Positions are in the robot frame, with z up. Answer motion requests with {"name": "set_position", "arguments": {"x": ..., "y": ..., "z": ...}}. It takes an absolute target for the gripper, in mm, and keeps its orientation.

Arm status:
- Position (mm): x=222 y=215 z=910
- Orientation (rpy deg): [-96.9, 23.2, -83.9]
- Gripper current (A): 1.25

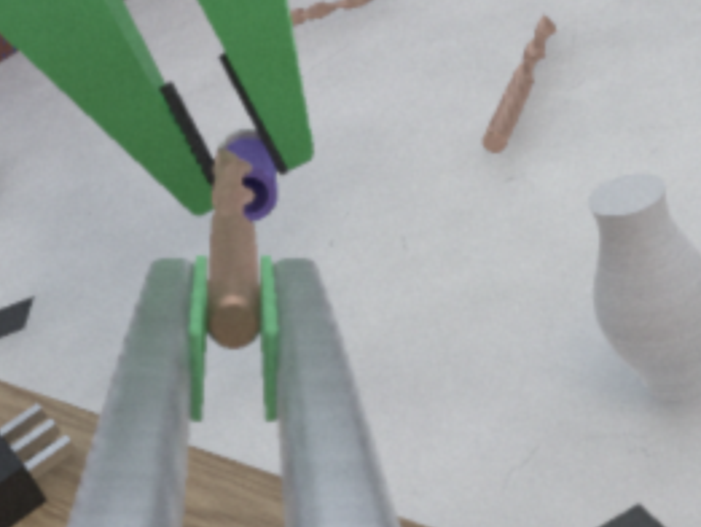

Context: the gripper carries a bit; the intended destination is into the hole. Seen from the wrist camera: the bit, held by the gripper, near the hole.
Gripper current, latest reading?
1.25 A
